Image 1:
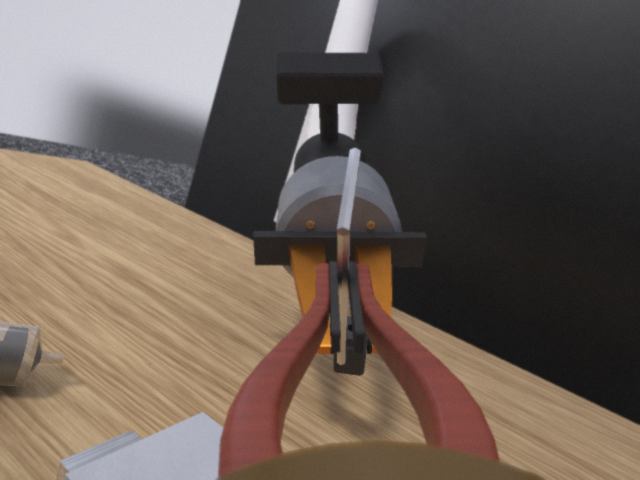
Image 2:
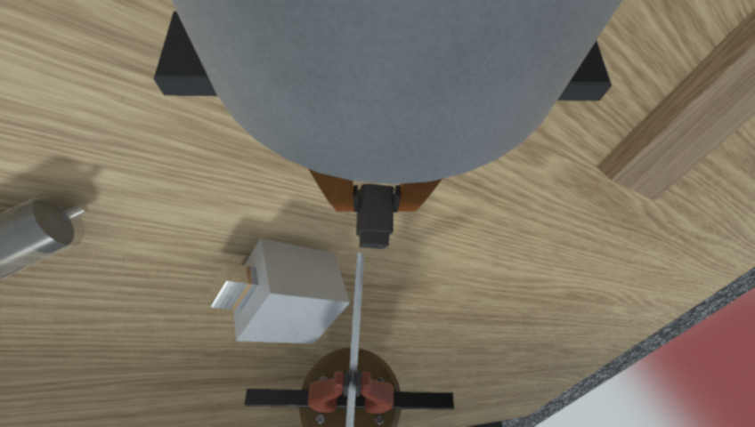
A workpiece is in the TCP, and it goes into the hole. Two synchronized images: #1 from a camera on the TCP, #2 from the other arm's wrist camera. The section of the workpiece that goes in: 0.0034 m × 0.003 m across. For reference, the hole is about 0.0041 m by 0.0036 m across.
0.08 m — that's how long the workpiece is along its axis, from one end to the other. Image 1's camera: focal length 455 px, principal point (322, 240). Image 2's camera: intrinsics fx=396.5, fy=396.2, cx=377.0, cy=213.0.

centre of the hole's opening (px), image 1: (352, 327)
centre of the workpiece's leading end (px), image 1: (341, 361)
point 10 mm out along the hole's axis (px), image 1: (353, 312)
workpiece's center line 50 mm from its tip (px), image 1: (342, 289)
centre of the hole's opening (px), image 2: (373, 246)
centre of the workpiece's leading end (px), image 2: (360, 252)
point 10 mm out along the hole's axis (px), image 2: (372, 271)
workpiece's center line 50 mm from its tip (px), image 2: (353, 369)
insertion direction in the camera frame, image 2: [0.03, -0.97, 0.24]
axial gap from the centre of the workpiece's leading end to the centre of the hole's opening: 0.4 mm
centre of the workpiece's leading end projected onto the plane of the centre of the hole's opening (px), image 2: (360, 251)
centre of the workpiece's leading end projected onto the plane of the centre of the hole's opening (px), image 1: (341, 361)

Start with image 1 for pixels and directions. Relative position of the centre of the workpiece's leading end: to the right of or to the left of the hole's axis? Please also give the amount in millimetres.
left, 3.5 mm

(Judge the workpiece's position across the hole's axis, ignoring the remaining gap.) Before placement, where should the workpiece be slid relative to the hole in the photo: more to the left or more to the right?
It should be slid more to the right.

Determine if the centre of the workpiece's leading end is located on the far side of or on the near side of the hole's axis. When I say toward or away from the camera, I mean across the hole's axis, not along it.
near side

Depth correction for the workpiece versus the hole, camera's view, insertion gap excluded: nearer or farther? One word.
farther

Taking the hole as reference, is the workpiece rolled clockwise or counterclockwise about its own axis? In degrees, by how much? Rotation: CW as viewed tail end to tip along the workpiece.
Unclear from this view: somewhere between 29° clockwise and 4° counterclockwise. A closer look or another angle would help.

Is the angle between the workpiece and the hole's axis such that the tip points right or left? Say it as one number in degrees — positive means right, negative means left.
1

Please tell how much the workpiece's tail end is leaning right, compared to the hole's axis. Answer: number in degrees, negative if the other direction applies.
-1

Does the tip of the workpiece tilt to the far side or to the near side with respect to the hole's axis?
far side

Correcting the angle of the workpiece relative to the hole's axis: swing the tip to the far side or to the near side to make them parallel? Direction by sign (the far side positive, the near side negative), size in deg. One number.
-8
